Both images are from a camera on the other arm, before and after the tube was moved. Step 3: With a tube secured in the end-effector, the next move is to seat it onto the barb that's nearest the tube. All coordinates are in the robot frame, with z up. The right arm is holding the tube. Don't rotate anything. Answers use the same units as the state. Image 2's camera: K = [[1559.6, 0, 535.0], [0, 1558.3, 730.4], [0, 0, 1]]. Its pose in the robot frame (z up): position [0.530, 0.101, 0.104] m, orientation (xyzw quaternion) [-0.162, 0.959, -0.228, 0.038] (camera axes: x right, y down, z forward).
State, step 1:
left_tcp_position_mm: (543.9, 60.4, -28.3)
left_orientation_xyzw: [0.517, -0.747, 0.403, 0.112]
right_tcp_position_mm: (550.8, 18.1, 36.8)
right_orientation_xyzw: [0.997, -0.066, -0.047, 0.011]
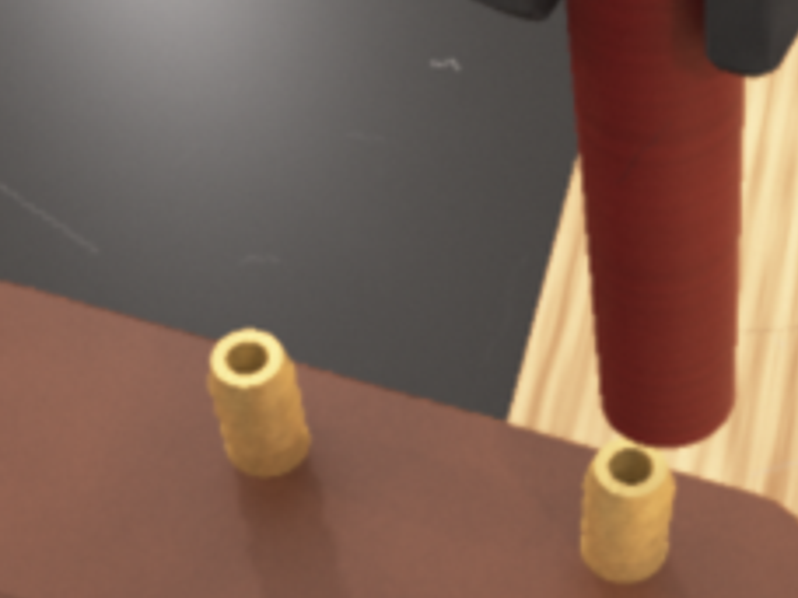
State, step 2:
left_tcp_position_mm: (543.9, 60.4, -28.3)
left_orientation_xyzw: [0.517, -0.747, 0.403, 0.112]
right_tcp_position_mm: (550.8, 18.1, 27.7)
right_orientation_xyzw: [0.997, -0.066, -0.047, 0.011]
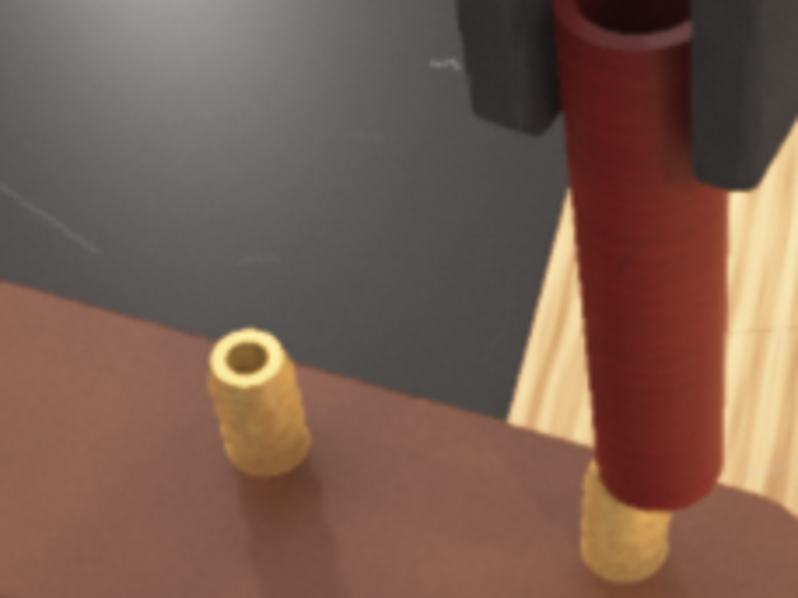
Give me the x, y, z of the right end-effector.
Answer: (550.8, 18.1, 27.7)

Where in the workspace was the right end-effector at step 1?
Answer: (550.8, 18.1, 36.8)

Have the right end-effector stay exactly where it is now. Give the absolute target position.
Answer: (550.8, 18.1, 27.7)
